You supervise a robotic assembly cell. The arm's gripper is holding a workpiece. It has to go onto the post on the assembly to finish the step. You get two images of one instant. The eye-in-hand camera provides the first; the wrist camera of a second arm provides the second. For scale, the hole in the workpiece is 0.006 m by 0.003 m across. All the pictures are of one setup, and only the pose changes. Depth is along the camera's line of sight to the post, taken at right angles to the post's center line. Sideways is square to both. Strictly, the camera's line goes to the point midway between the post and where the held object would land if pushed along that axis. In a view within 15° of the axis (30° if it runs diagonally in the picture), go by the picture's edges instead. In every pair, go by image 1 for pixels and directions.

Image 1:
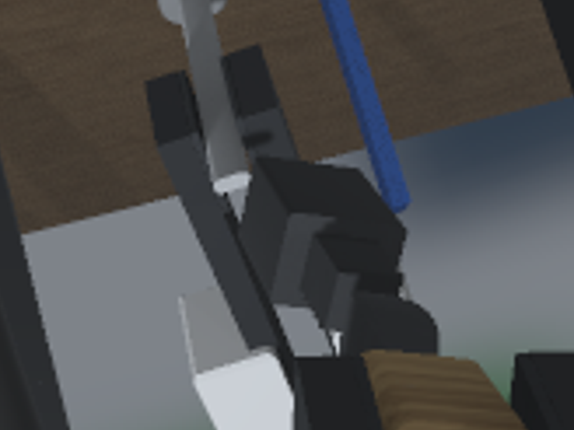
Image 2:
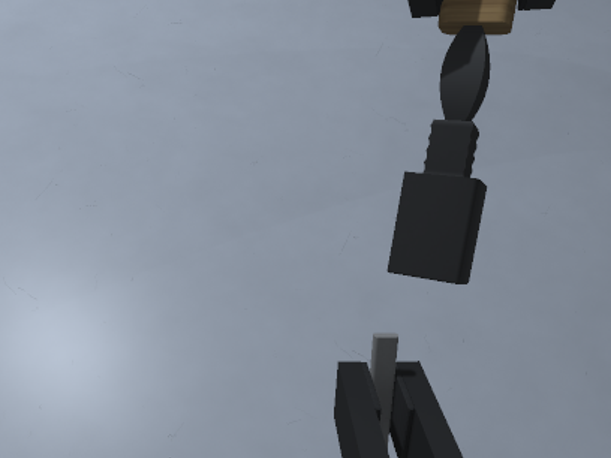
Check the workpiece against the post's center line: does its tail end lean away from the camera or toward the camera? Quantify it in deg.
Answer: toward, 14.6°
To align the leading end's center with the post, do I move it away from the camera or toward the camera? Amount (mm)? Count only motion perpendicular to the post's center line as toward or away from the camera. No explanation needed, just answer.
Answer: away, 3.3 mm
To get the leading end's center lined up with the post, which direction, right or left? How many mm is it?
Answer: left, 8.5 mm

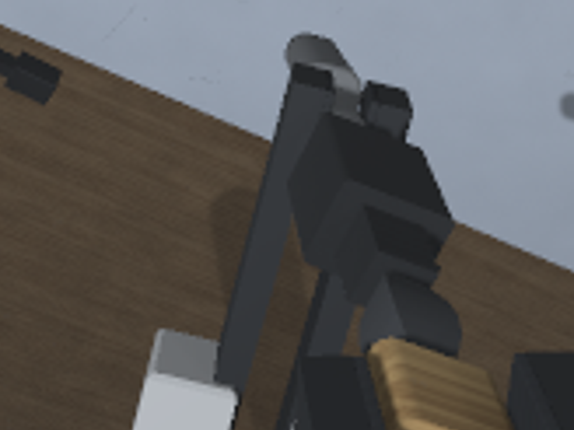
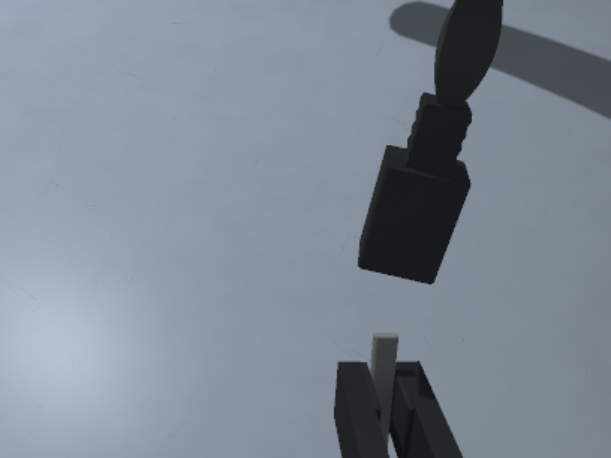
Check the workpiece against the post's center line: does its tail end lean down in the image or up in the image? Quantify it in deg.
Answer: down, 15.7°
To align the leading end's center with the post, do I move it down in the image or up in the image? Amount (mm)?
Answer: up, 2.4 mm
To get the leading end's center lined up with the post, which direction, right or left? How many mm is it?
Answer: right, 0.7 mm

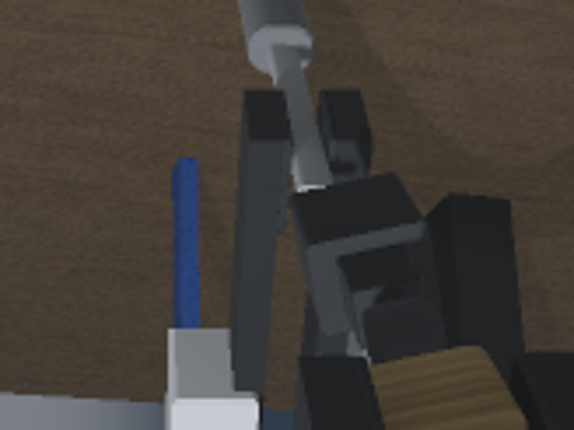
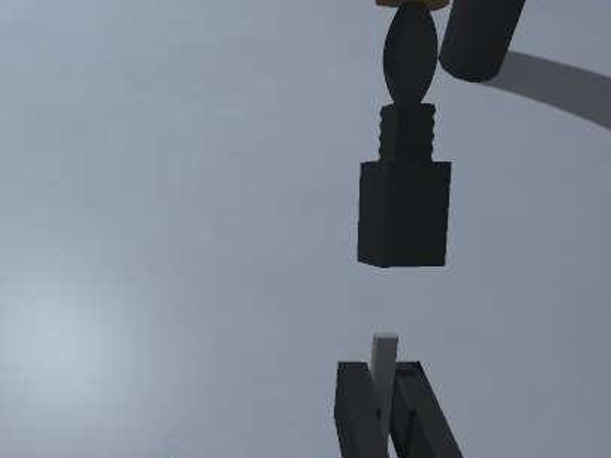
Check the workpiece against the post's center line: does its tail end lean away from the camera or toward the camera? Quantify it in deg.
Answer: toward, 10.3°
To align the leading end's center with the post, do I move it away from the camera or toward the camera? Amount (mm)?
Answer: away, 2.7 mm
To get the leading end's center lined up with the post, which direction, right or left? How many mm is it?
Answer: left, 3.5 mm

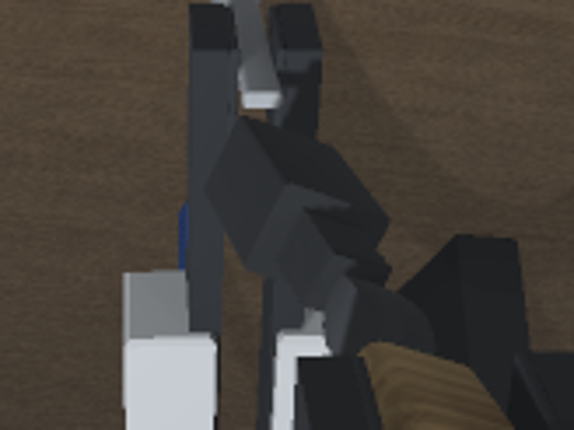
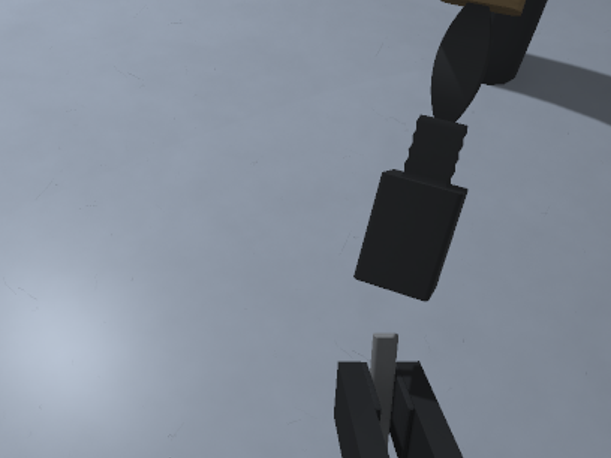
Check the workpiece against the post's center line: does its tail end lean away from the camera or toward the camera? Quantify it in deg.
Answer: away, 2.8°
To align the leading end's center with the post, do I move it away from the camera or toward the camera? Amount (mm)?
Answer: toward, 4.4 mm
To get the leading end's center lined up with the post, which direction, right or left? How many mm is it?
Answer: right, 1.1 mm

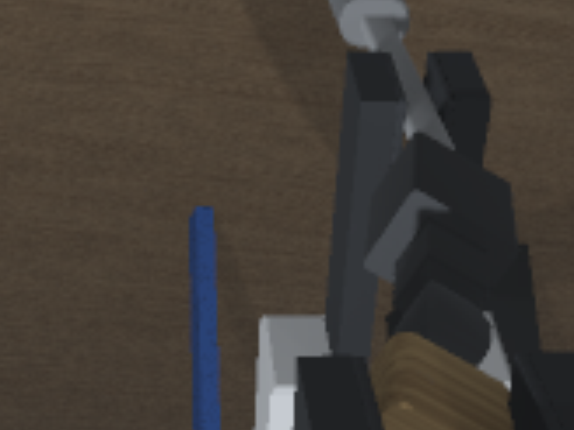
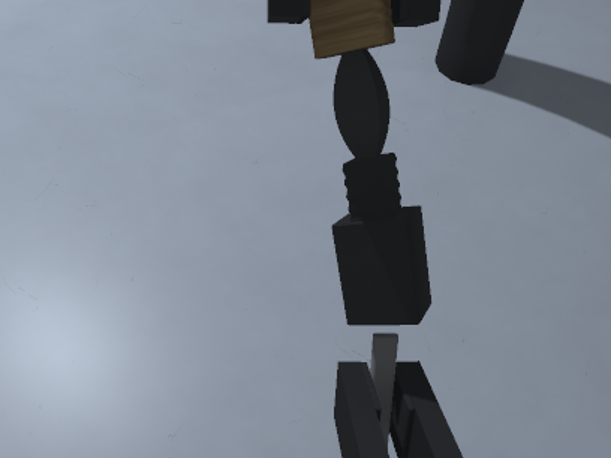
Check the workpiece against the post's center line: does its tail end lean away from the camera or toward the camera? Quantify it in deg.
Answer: toward, 8.1°
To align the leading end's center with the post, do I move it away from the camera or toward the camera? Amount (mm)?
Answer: toward, 2.6 mm
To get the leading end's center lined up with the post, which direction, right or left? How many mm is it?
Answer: right, 1.6 mm

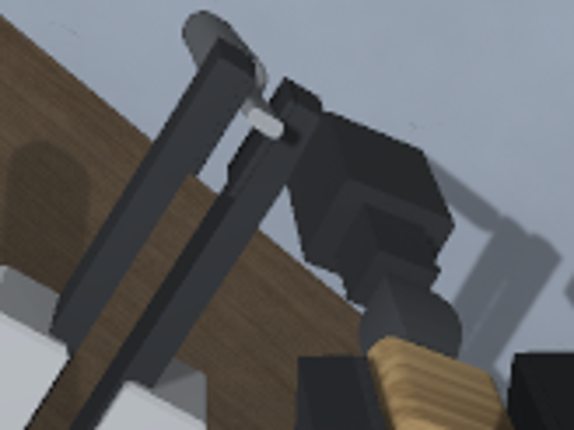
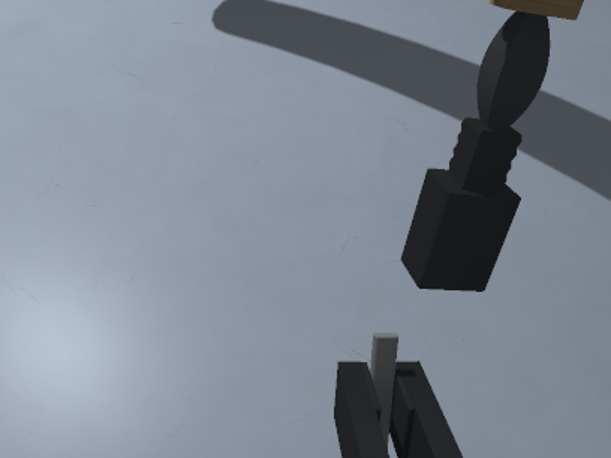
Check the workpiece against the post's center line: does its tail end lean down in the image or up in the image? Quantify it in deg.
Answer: down, 14.4°
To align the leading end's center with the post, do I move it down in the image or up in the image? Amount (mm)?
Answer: up, 4.2 mm
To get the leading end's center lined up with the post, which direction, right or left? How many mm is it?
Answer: left, 11.0 mm
